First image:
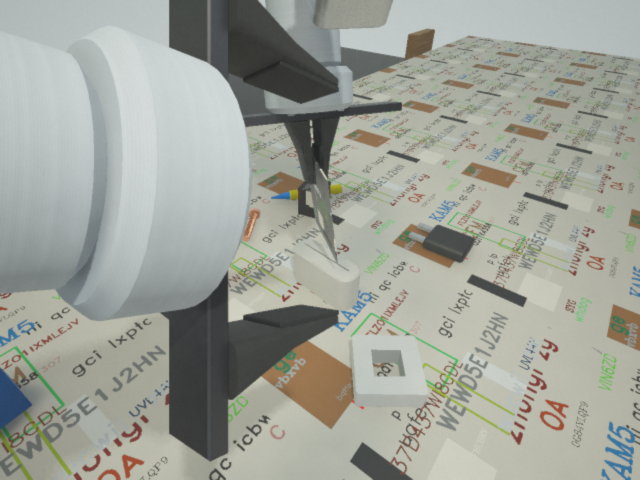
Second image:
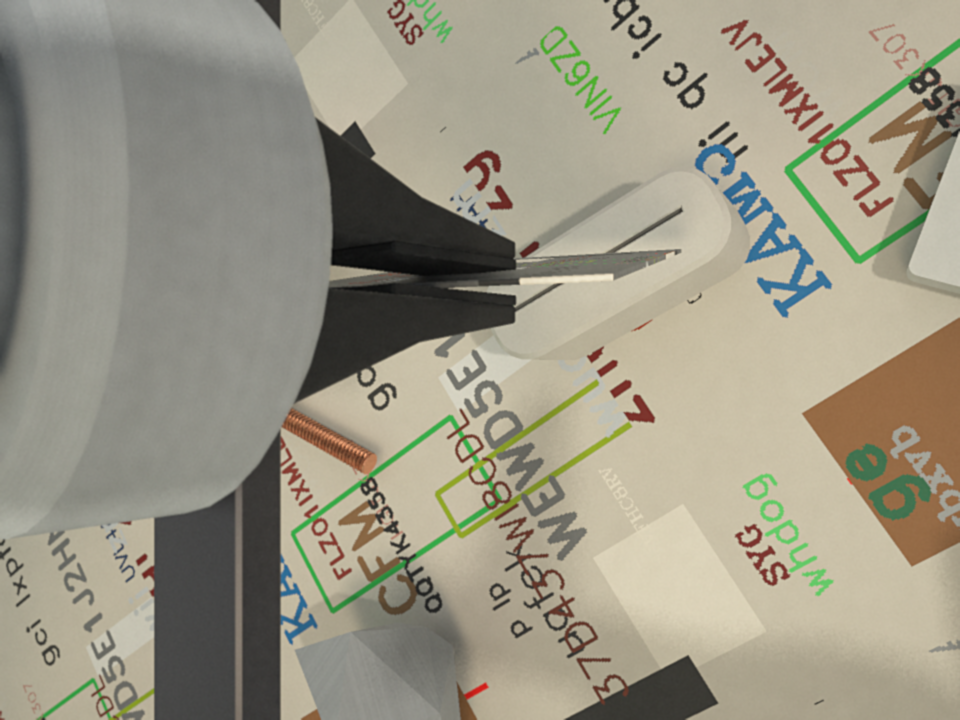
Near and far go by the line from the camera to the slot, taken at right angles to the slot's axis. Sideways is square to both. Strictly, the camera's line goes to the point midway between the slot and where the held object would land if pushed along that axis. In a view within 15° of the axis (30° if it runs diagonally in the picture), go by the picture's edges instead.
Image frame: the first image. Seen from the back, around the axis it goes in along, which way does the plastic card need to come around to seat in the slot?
Counterclockwise
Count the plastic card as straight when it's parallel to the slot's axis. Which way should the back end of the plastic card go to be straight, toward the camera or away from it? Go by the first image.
Away from the camera, by 8.8°.
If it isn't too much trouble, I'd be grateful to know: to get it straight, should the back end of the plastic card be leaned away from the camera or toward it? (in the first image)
Away
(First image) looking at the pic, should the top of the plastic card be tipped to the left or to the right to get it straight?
right
